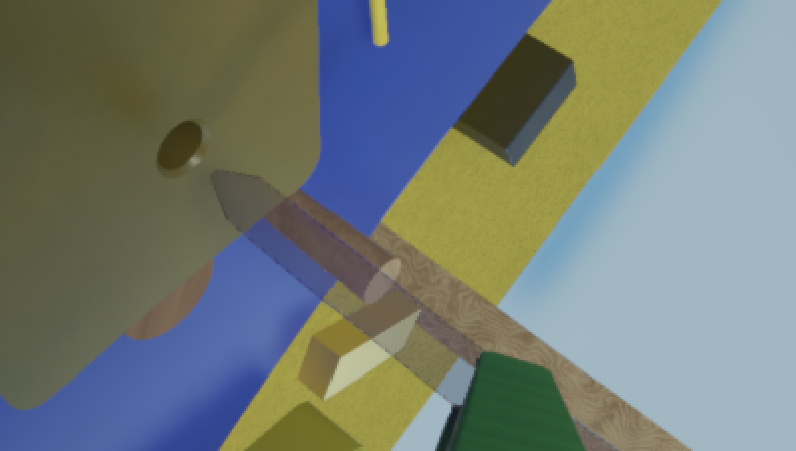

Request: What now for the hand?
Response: It's lined up and straight, so slide it straight in.
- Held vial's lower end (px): (214, 175)
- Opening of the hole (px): (183, 148)
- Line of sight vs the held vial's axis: 54 degrees
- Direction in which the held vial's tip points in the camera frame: [-0.79, -0.58, 0.21]
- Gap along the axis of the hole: 9.3 mm
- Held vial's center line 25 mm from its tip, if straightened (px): (314, 255)
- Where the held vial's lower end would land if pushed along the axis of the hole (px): (182, 149)
